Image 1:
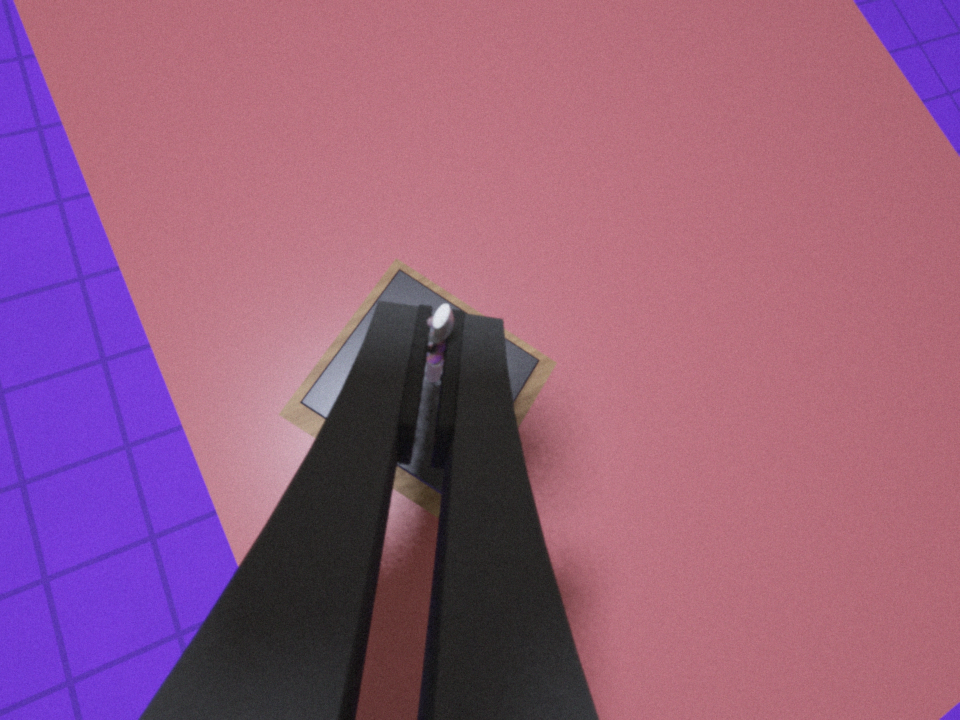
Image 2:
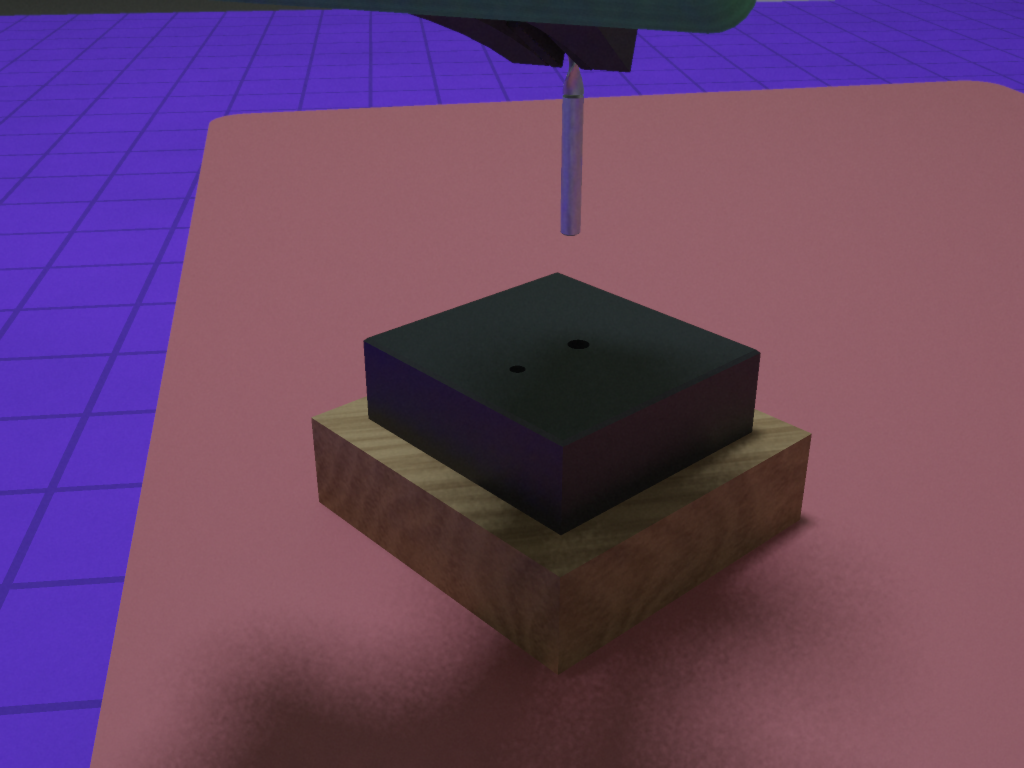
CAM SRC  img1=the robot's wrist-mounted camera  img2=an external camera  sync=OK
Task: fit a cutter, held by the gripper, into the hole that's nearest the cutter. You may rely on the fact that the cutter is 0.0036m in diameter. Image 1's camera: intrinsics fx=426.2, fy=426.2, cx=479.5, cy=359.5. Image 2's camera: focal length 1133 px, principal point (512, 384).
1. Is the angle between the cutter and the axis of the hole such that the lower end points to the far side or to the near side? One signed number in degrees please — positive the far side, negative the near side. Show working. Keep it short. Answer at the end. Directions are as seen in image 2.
Lower end at (570, 233)
20 mm back along its center line: (572, 121)
If it were straight, that would be at (573, 121)
The difference has a component of 0.2 px to the near side
At about 1.47 px/mm, that's 0.2 / 1.47 = 0.1 mm
Its upper end leans asin(0.1 / 20) = 0° that way
=> 0

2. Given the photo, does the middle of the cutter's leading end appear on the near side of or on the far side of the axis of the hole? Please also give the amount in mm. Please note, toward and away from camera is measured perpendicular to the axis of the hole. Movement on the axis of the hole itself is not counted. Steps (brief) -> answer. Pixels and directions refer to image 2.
Lower end at (570, 233), hole at (578, 344)
Gap along the axis ≈ 22.8 mm
Pushed straight in, it lands at (567, 349)
Its miss has a component of 5.1 px to the near side
Scale that way ≈ 2.27 px/mm
Offset = 5.1 / 2.27 = 2.2 mm
=> 2.2 mm to the near side

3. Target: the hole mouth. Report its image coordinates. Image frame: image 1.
(436, 378)

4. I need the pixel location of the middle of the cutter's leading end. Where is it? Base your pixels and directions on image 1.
(433, 375)

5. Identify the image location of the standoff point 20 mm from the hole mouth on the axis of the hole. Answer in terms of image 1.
(438, 367)

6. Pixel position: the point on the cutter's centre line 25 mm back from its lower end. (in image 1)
(435, 357)

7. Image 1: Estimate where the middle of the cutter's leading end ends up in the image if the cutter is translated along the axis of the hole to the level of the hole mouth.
(431, 387)

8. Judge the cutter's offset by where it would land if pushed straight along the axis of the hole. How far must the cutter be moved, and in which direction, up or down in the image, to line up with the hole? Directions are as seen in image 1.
2.6 mm up
